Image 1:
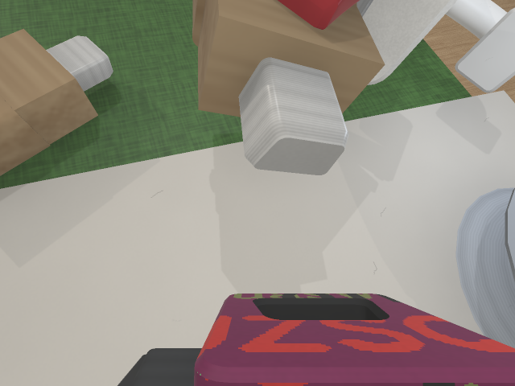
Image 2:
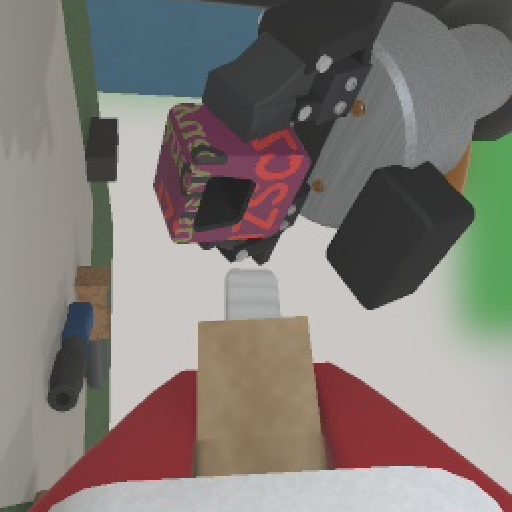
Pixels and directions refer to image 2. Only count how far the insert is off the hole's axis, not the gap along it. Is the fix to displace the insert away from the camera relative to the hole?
No

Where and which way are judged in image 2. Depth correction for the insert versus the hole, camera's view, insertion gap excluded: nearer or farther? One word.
nearer

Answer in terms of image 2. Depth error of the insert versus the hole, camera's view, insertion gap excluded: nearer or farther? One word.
farther

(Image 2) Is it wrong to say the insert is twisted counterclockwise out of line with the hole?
No

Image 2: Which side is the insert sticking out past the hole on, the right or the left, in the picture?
left

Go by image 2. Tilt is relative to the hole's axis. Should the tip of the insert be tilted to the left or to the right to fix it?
The tip should be tilted to the left.

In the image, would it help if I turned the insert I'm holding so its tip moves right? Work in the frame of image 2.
No
